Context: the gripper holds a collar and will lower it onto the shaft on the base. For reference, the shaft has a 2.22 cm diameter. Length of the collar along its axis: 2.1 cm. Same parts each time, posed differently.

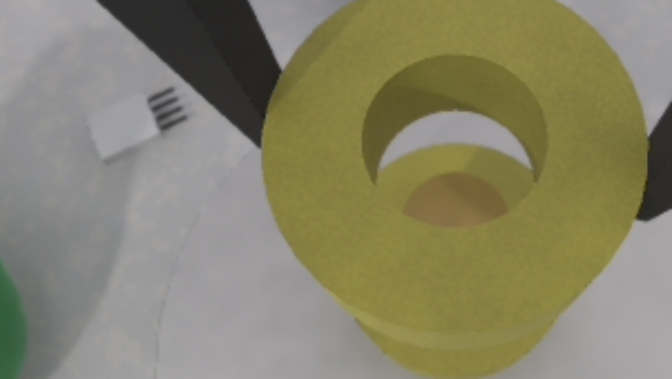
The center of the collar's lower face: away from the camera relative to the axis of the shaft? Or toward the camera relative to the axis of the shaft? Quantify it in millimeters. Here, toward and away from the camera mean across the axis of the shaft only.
0.0 mm

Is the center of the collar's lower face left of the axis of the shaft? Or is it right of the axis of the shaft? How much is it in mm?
0.0 mm

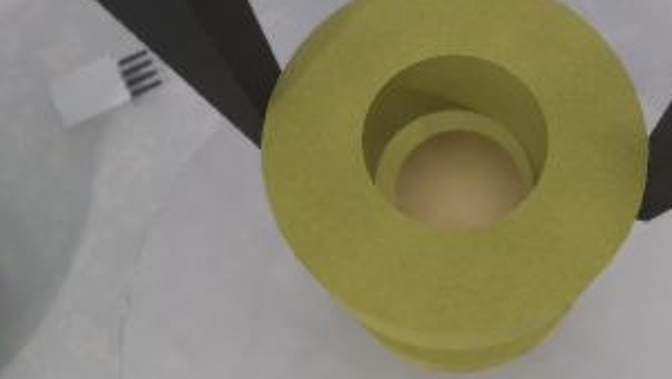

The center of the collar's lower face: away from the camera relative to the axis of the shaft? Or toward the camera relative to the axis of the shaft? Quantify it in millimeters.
away, 0.1 mm

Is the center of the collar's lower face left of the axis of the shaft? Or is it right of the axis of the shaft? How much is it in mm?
left, 0.9 mm

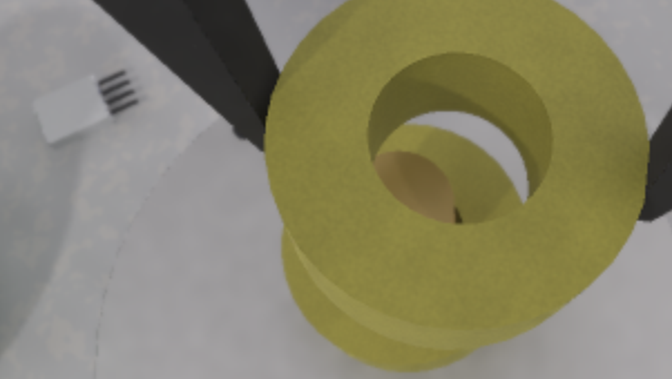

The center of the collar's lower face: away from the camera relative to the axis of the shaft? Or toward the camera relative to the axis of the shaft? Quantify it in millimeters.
toward, 3.0 mm

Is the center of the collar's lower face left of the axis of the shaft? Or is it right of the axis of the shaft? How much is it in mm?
right, 10.0 mm

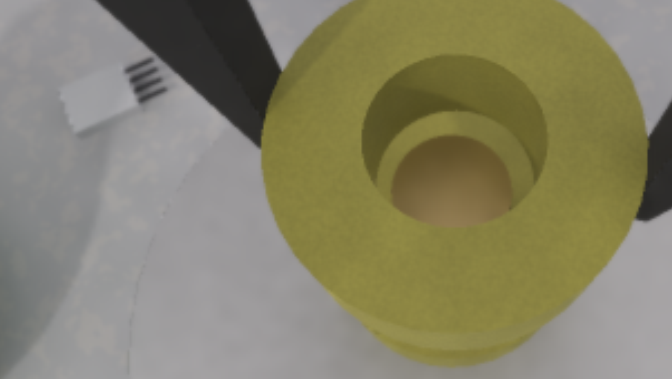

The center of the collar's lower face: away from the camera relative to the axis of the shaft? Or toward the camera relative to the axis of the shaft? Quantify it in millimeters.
toward, 2.0 mm

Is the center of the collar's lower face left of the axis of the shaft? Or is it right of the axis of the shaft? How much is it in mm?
right, 0.7 mm

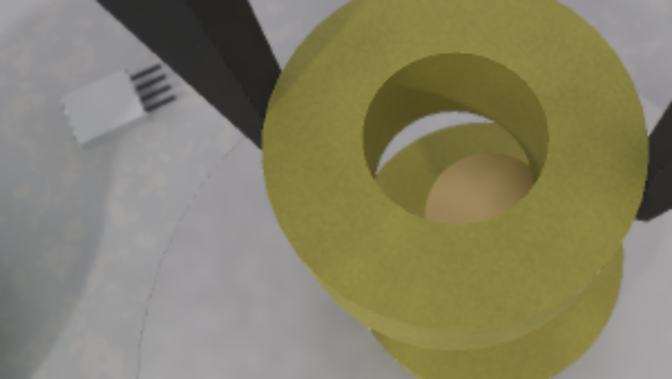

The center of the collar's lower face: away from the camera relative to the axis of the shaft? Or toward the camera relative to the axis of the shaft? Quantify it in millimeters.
away, 4.6 mm

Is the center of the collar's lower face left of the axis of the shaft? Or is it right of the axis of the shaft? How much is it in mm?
left, 6.5 mm
